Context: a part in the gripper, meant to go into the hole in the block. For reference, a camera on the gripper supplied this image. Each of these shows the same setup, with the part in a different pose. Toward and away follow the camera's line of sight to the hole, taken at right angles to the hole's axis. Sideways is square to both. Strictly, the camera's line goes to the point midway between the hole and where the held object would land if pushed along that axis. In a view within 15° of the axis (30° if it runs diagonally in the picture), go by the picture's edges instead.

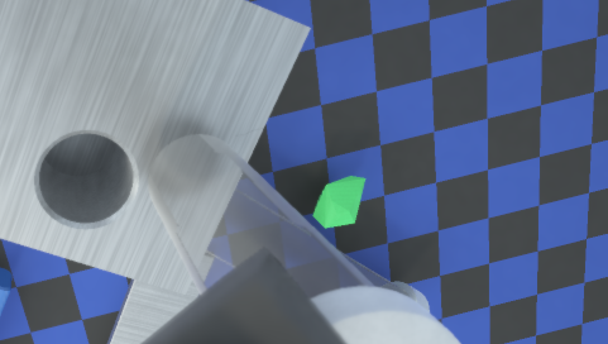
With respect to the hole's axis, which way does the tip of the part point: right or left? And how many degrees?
Left, 1°
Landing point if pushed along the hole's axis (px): (187, 168)
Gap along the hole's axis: 10.2 mm

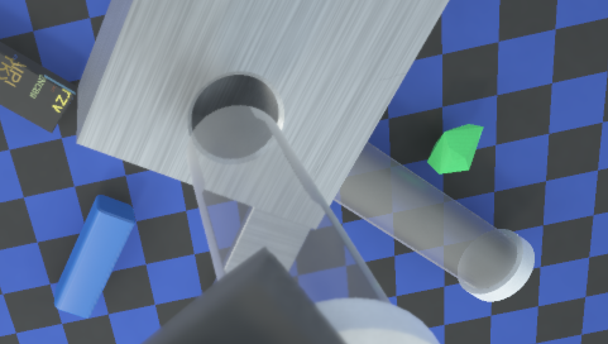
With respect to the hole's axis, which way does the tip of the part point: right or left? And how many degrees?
Right, 2°
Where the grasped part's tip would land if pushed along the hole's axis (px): (216, 118)
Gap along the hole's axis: 28.3 mm

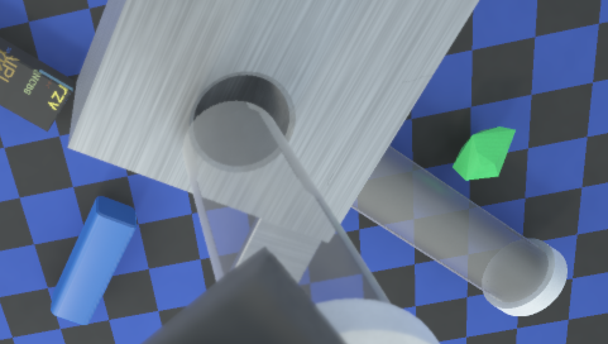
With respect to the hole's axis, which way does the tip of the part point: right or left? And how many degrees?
0°
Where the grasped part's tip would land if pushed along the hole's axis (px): (225, 133)
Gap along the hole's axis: 9.9 mm

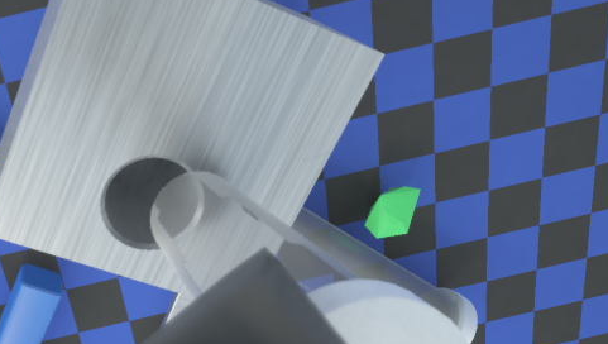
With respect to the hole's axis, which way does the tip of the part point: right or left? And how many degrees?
Left, 6°
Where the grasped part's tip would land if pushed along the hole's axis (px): (191, 207)
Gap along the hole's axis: 6.7 mm

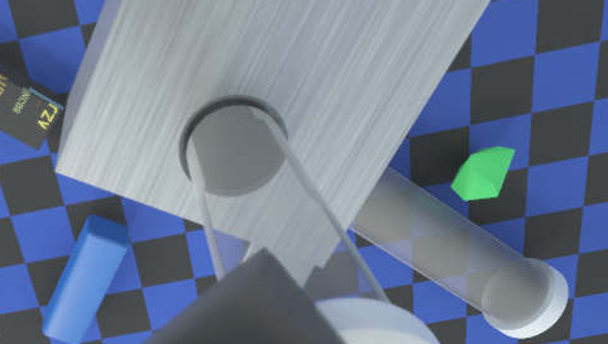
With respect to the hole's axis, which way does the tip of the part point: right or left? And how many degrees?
0°
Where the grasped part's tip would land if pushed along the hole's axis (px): (233, 147)
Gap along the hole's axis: 2.2 mm

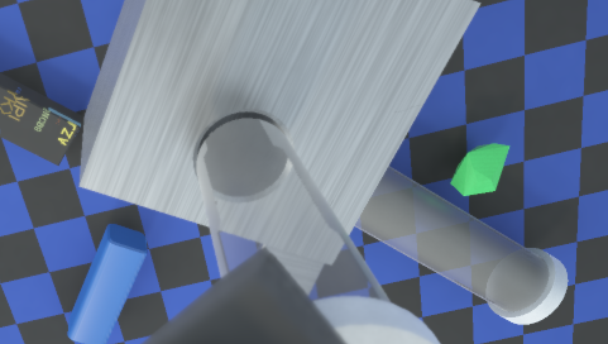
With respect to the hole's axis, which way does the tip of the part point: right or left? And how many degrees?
Right, 1°
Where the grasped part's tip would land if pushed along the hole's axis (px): (234, 144)
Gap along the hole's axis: 15.2 mm

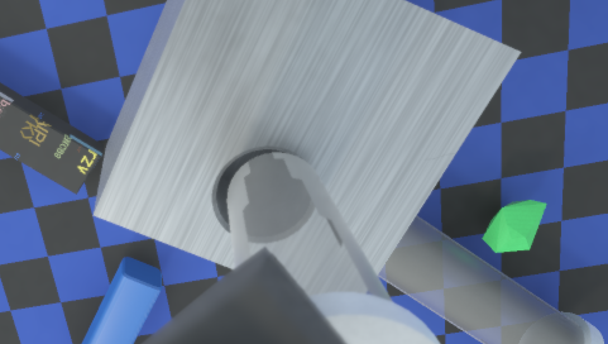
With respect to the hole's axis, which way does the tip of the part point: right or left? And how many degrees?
Right, 2°
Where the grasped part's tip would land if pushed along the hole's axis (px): (272, 191)
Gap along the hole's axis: 4.8 mm

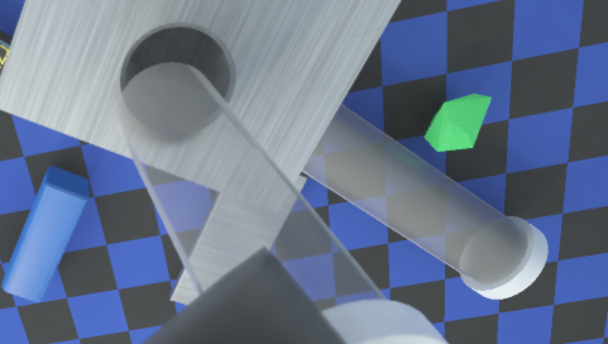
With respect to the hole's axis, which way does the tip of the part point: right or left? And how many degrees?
Left, 12°
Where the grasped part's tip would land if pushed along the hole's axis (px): (164, 104)
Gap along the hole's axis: 3.2 mm
